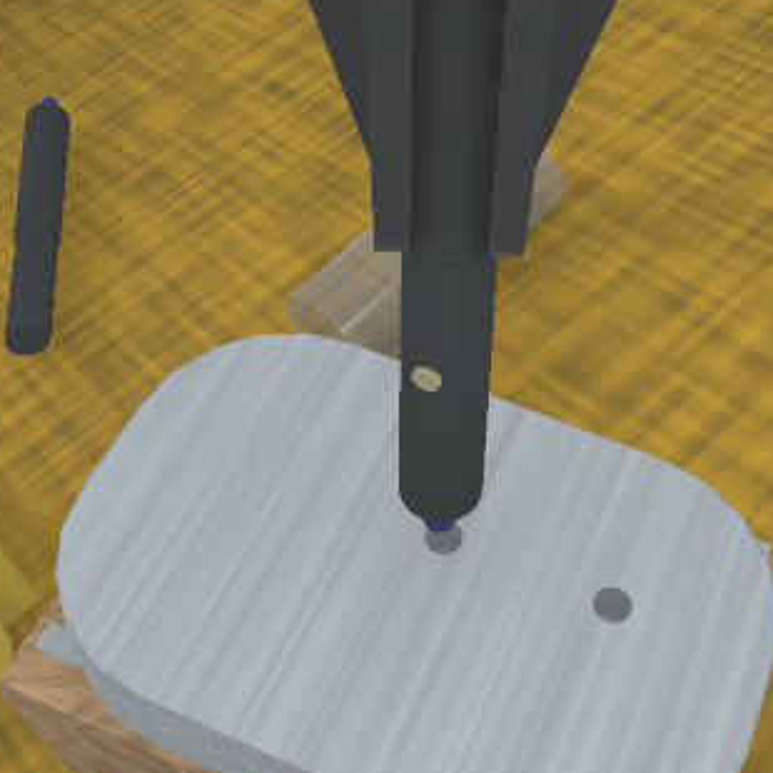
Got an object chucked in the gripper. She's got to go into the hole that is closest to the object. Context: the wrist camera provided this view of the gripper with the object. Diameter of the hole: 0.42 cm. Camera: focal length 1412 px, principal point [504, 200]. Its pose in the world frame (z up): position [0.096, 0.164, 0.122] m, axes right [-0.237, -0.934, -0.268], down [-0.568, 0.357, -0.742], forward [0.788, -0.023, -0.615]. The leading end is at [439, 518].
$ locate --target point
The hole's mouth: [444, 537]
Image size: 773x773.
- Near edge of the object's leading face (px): [438, 533]
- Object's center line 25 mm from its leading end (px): [444, 384]
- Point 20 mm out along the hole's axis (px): [449, 435]
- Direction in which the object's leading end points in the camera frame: [-0.05, 0.68, 0.74]
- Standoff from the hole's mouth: 2.5 mm
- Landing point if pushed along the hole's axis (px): [438, 530]
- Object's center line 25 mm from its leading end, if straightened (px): [445, 384]
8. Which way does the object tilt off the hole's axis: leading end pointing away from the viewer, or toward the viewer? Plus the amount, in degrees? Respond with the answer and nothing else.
0°
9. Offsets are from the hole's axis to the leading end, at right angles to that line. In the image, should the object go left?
No
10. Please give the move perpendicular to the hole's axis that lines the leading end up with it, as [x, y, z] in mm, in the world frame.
[-0.9, -0.3, -0.3]
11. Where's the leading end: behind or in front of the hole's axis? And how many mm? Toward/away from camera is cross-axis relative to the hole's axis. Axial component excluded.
0.8 mm behind
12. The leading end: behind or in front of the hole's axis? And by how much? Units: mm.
0.8 mm behind
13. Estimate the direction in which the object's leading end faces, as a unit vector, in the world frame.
[0.21, 0.27, -0.94]
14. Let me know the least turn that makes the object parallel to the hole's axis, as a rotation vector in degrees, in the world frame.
[0, 0, 0]
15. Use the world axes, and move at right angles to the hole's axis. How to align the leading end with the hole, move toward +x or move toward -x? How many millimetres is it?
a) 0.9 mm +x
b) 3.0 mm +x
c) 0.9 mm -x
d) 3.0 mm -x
c
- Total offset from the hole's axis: 1.0 mm
